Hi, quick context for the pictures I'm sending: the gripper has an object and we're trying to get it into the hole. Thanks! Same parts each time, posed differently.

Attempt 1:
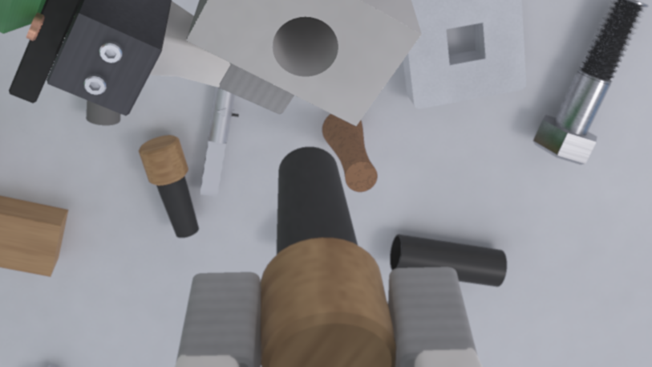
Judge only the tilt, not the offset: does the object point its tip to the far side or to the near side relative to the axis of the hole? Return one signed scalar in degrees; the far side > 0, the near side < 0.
0.2
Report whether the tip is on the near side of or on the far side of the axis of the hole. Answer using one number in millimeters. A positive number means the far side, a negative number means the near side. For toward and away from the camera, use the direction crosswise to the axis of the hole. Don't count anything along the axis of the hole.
13

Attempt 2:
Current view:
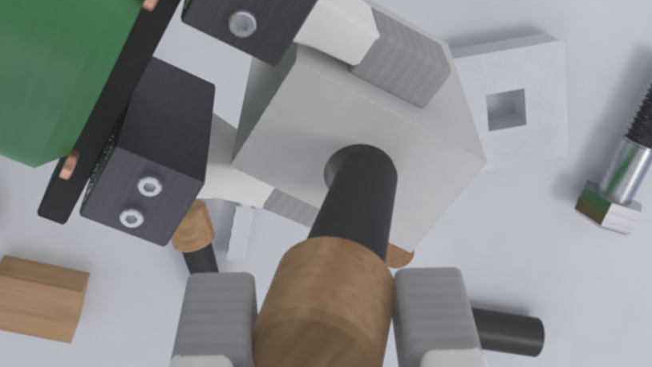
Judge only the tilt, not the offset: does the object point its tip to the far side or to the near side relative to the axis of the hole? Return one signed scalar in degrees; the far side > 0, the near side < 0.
1.1
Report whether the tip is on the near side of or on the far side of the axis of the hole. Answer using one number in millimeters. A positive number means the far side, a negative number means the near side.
-1

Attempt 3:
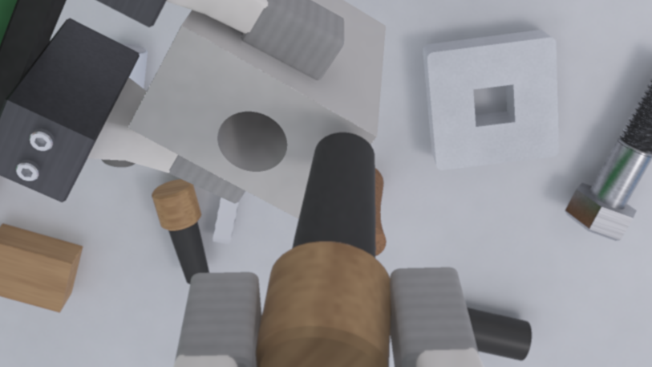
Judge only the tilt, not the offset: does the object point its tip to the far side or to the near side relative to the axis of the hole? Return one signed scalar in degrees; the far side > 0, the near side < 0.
-7.3
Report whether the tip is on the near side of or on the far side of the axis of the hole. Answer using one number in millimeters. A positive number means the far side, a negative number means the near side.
-5

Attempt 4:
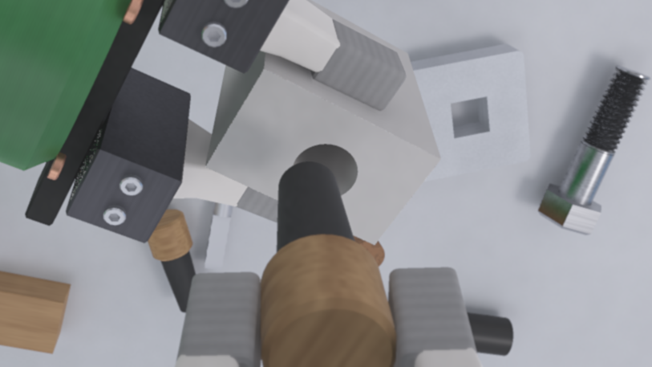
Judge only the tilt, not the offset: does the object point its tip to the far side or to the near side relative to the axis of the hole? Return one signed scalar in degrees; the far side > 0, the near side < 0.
4.2
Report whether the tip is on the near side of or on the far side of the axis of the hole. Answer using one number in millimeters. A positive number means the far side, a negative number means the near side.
-4

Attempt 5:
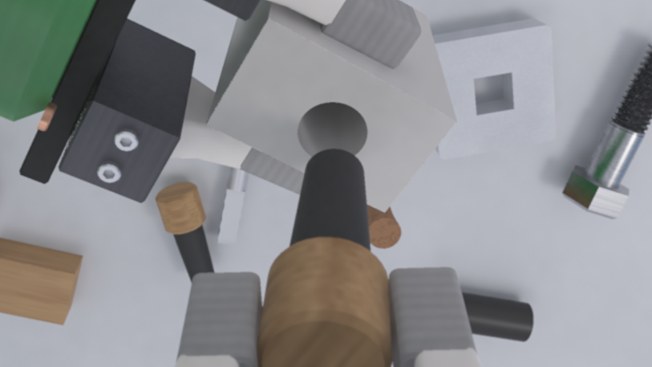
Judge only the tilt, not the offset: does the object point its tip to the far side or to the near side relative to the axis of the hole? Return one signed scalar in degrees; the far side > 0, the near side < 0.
0.0
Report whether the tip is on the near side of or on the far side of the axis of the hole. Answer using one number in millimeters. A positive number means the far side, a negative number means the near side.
4

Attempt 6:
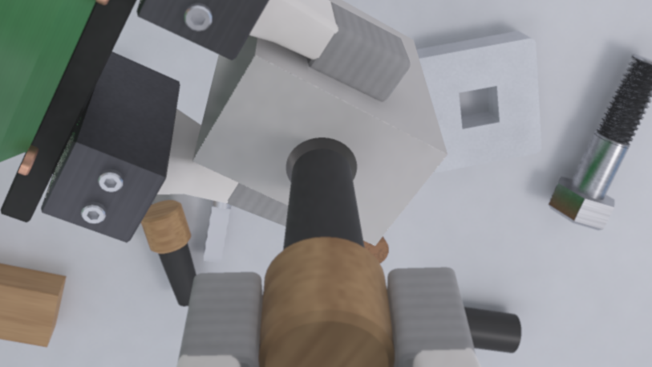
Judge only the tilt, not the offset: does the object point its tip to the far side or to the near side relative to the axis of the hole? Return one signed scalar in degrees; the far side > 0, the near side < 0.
0.0
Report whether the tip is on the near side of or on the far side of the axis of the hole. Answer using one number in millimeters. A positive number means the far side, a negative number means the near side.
0

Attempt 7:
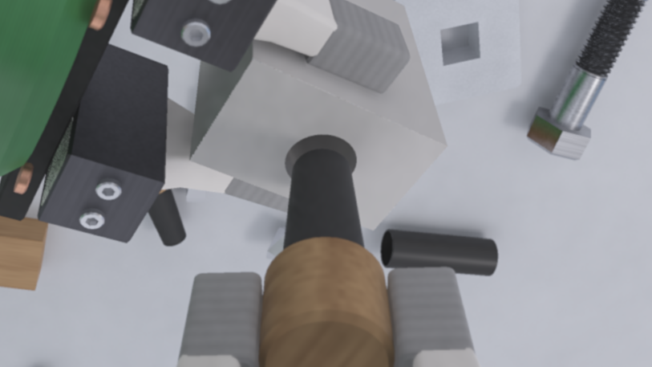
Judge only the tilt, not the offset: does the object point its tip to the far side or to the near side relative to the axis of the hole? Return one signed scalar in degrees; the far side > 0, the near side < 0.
8.2
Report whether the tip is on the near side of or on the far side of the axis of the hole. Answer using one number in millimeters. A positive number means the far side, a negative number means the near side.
1

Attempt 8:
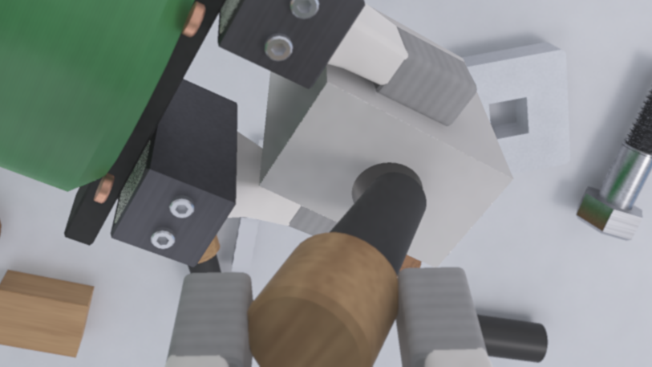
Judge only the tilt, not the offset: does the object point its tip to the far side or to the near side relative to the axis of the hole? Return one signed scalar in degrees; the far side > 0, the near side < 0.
12.0
